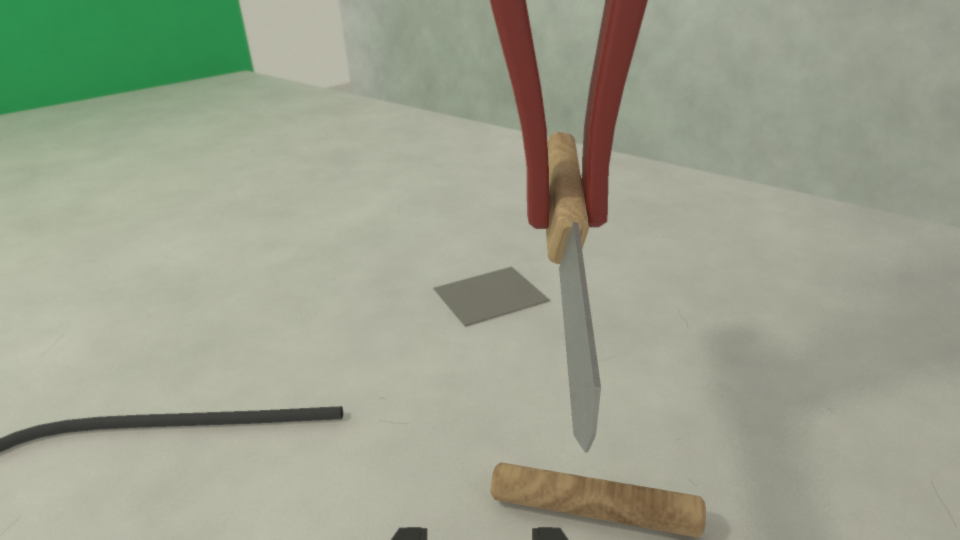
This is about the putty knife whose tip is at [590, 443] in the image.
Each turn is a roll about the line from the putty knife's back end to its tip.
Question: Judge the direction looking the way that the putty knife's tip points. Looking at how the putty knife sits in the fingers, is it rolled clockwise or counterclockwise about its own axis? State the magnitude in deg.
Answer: Counterclockwise, 11.6°
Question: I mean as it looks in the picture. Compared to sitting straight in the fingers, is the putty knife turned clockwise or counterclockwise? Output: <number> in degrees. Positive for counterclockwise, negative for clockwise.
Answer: -11.6
